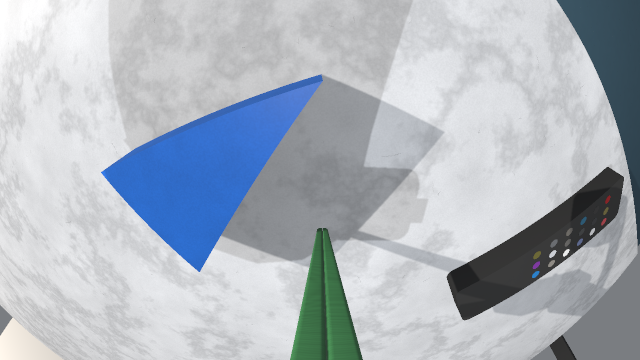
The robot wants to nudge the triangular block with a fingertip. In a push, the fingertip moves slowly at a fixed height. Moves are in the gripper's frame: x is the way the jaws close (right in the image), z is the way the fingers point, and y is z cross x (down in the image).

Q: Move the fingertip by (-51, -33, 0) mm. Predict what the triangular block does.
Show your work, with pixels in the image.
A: The push goes from (322, 230) to (215, 167).
In the image, it goes mostly left.
The center of mass is at (201, 172). Projected to the push's height, it's at (208, 164).
The push's line passes through the center of mass.
Pushing left, through the center of mass, slides it with almost no turn.
Answer: It slides along with almost no turn.

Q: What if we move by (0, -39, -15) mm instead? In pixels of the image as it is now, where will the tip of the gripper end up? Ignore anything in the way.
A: (328, 173)

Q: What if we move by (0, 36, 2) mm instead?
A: (319, 276)

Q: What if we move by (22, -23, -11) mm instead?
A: (376, 204)

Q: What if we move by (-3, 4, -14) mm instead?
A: (316, 254)
